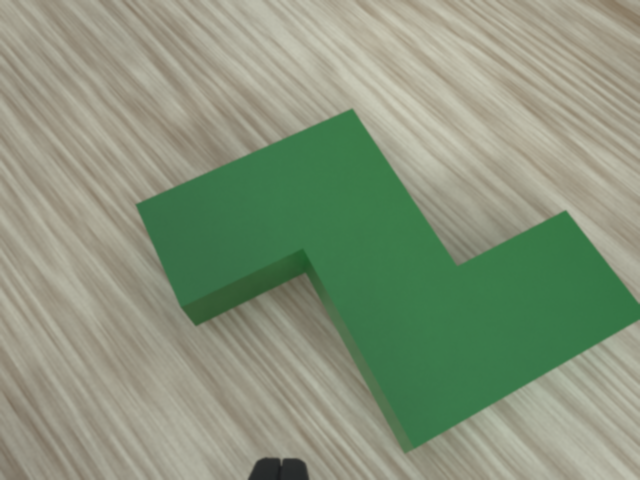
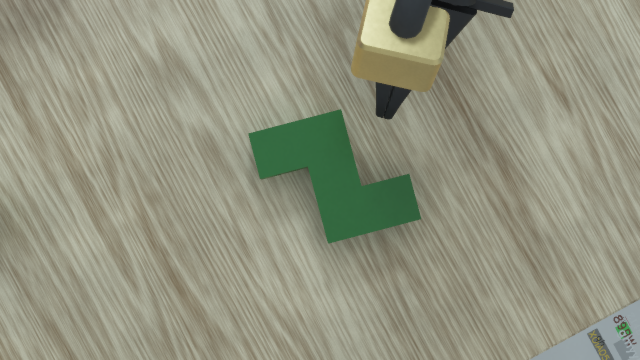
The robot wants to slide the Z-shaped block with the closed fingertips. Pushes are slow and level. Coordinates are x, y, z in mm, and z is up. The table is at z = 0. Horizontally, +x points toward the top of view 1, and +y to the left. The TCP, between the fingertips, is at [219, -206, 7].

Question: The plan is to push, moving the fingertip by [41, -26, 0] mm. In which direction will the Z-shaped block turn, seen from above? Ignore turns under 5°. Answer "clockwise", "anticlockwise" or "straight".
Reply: anticlockwise
